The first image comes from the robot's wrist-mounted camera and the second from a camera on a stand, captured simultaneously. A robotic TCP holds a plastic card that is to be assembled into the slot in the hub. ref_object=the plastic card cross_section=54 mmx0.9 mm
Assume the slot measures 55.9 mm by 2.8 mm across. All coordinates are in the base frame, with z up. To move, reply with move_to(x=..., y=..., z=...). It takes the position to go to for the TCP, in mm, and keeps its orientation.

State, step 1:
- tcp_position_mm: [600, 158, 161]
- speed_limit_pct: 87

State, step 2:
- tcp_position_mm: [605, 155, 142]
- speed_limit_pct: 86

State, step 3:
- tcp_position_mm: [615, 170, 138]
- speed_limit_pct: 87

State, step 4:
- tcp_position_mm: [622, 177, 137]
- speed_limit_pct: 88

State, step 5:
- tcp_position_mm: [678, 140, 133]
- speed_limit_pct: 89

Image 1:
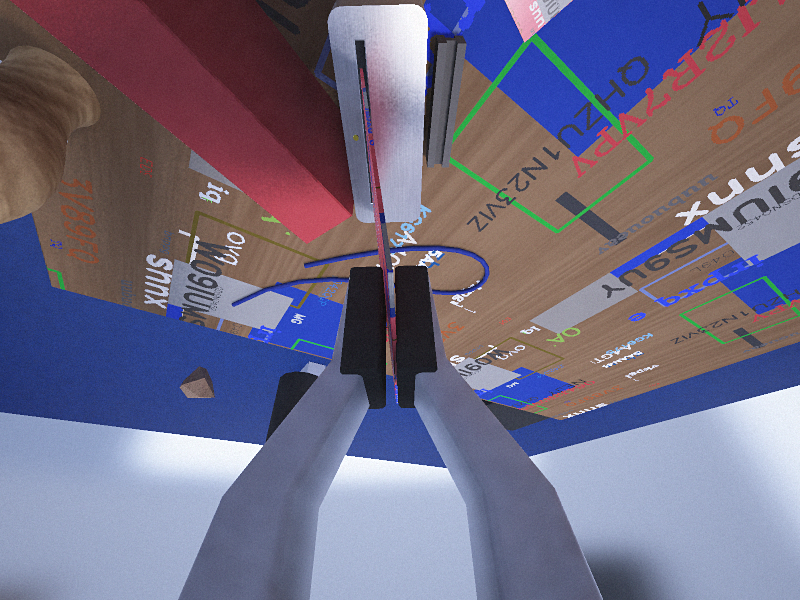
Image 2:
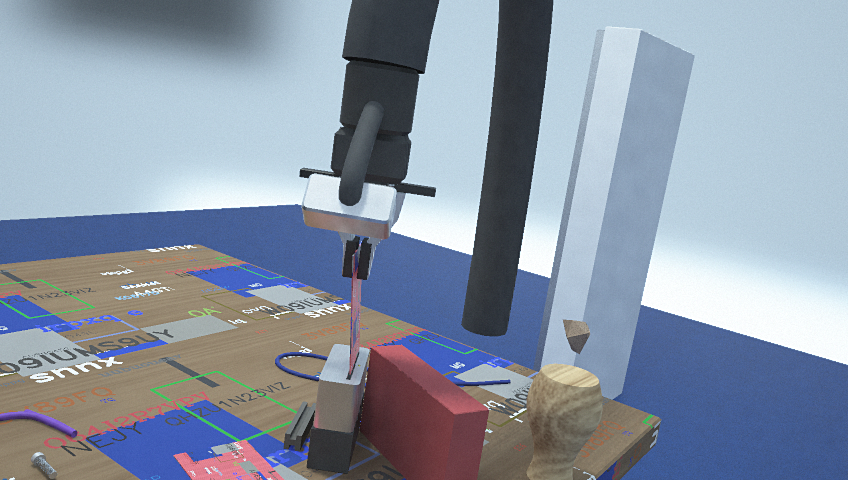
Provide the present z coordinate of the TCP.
133 mm
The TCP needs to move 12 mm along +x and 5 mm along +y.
move_to(x=690, y=145, z=133)
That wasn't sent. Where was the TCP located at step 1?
[600, 158, 161]
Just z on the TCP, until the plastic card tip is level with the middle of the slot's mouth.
move_to(x=678, y=140, z=133)
